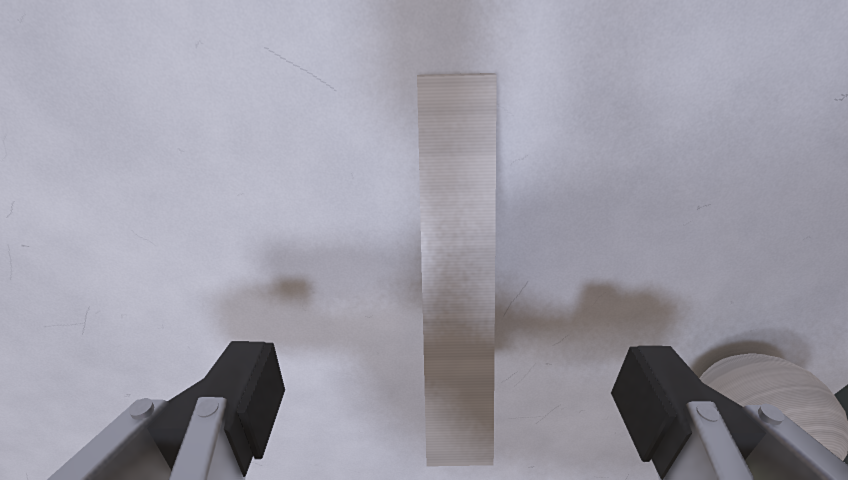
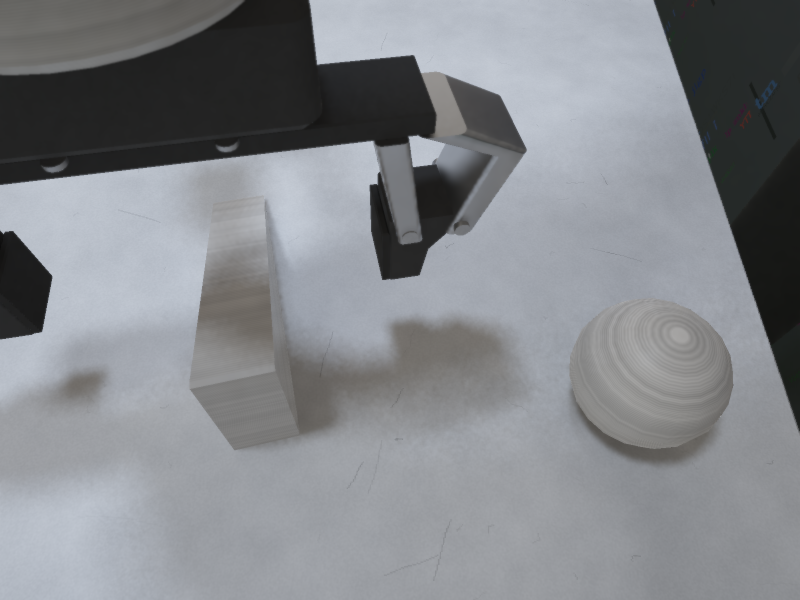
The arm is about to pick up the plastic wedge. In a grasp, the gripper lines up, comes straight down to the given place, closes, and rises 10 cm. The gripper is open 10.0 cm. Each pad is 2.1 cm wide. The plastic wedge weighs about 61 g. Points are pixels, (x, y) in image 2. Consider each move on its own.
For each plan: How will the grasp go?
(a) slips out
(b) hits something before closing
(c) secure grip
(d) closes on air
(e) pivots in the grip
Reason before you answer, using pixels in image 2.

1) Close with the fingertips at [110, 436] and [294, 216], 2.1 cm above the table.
Way in: clear.
The fingers overlap it by 1.9 cm from their tips.
They meet a corner or a slope.
That's too steep for friction to hold.
Answer: a

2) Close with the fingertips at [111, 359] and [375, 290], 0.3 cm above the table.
Way in: clear.
The fingers overlap it by 3.2 cm from their tips.
Width at the pads: 2.2 cm
Once gripped, the pads press on it head-on.
Weight: about 61 g
Center of mass: [246, 319], 0.7 cm horizontally from the middle of where it's gripped
The pads can hold that.
Answer: c

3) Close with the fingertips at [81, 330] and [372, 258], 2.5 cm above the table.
Way in: clear.
The fingers overlap it by 1.0 cm from their tips.
Width at the pads: 2.2 cm
Once gripped, the pads press on it head-on.
Weight: about 61 g
Center of mass: [246, 319], 0.6 cm horizontally from the middle of where it's gripped
The pads can hold that.
Answer: c

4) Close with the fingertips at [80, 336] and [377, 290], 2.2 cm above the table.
Way in: clear.
The fingers overlap it by 1.6 cm from their tips.
Width at the pads: 2.2 cm
Once gripped, the pads press on it head-on.
Weight: about 61 g
Center of mass: [246, 319], 0.1 cm horizontally from the middle of where it's gripped
The pads can hold that.
Answer: c

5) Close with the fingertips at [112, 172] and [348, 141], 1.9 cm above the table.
Way in: clear.
Between the pads: nothing. They close 1.6 cm short of it.
Answer: d

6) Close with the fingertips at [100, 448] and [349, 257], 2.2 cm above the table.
Way in: clear.
The fingers overlap it by 2.3 cm from their tips.
Width at the pads: 3.8 cm
Once gripped, the pads press on it head-on.
Weight: about 61 g
Center of mass: [246, 319], 1.3 cm horizontally from the middle of where it's gripped
The pads can hold that.
Answer: c
